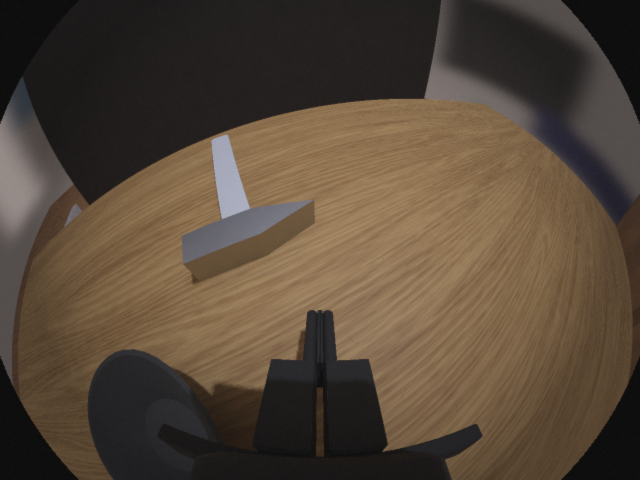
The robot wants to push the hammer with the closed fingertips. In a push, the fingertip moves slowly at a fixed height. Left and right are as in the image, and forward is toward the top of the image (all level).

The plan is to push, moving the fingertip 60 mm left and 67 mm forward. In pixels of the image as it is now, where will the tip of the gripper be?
(235, 224)

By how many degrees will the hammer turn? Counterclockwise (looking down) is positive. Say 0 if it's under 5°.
0

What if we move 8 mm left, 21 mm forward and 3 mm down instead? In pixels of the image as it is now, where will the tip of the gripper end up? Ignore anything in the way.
(306, 289)

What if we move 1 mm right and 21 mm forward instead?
(322, 286)

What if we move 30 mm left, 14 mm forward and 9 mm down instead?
(268, 302)
